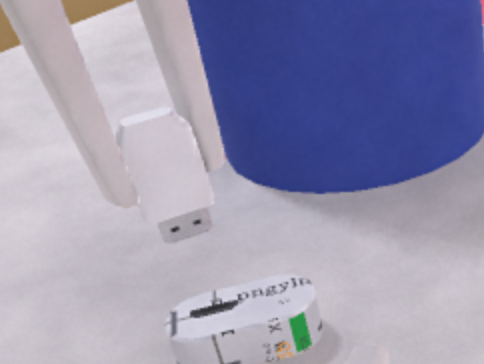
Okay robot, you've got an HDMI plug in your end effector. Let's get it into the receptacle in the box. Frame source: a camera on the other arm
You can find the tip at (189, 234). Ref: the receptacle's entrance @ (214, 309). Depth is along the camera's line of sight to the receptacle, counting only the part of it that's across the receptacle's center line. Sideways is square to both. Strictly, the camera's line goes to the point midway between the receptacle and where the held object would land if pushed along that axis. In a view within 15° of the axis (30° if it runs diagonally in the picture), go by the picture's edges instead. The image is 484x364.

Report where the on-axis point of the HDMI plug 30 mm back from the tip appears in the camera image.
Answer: (155, 144)
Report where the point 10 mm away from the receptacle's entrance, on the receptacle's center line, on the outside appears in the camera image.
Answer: (205, 283)
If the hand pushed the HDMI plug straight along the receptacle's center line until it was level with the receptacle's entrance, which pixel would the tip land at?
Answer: (214, 312)
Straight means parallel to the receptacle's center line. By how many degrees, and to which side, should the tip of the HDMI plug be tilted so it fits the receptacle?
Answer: 2.3° to the left
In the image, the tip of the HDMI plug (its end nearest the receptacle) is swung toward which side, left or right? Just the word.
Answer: right
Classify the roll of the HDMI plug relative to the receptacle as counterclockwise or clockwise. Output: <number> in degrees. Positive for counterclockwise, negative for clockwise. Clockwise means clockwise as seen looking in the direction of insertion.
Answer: +8.6
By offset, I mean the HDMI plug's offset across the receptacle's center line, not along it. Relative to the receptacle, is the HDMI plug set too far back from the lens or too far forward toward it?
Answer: Too far forward toward the lens, 1.8 mm.
